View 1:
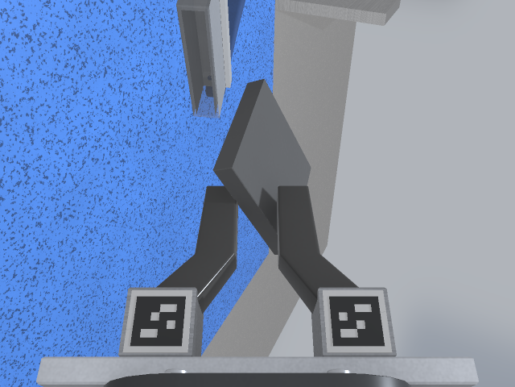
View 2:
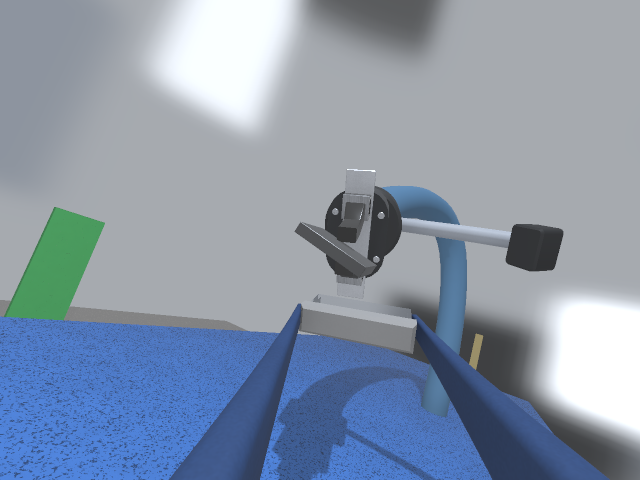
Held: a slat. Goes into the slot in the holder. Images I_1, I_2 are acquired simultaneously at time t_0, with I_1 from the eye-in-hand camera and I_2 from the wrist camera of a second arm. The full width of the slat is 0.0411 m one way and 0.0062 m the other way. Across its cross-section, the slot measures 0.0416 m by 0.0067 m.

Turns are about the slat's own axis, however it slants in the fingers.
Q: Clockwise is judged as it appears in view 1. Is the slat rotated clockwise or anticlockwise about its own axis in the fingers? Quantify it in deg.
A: anticlockwise, 26°
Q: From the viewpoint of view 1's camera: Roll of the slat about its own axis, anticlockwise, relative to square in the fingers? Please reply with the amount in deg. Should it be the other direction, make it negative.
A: 26
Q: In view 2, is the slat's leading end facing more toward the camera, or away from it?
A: toward
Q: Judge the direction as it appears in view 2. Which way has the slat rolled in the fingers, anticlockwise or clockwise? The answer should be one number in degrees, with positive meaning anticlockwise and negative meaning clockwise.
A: -26
